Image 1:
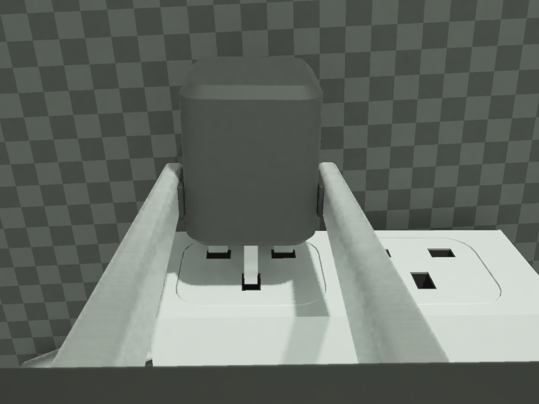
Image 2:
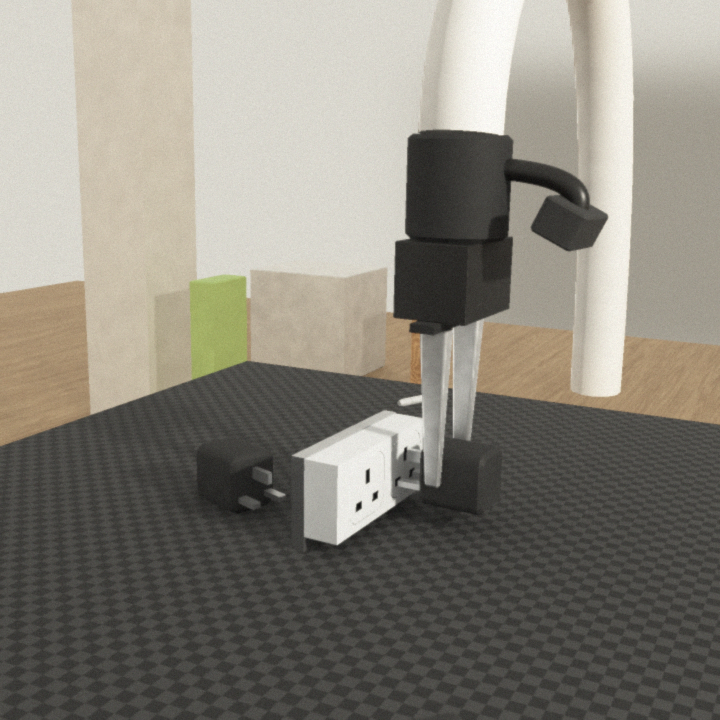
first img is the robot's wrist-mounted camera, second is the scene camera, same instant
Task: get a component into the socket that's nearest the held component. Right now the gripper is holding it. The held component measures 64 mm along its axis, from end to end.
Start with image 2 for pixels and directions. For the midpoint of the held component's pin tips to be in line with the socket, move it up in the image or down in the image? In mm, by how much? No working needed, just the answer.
0.0 mm
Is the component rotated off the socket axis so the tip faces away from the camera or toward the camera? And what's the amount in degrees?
0°
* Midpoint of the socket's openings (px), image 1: (251, 268)
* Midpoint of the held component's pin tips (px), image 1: (250, 265)
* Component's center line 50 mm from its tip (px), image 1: (251, 116)
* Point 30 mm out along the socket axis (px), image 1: (250, 184)
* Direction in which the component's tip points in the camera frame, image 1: [-0.01, 0.90, 0.43]
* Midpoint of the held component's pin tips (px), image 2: (407, 464)
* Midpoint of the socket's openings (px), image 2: (405, 464)
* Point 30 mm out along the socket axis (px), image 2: (444, 471)
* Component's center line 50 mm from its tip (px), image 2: (473, 477)
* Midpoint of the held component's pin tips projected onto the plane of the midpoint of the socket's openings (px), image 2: (405, 464)
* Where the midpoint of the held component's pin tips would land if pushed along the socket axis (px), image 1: (250, 268)
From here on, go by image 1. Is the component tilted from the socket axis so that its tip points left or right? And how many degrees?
0°
